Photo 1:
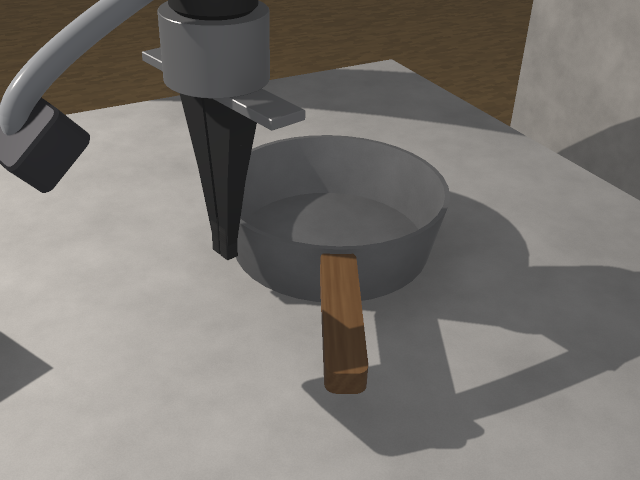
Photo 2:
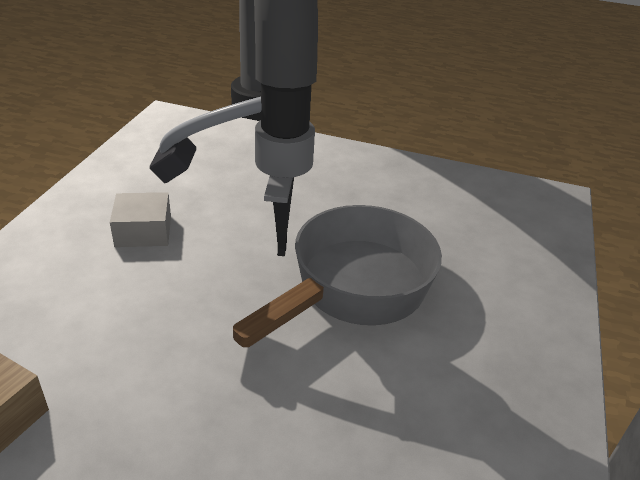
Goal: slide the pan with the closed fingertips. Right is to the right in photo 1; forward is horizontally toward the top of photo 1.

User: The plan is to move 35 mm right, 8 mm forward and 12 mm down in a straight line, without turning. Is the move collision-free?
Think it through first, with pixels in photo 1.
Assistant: Path of the gripper's tip: [225, 252] to [279, 262]
Height above the table: 34 mm to 21 mm
After 14 mm, a finger hits the pan at [241, 222].
Answer: No.
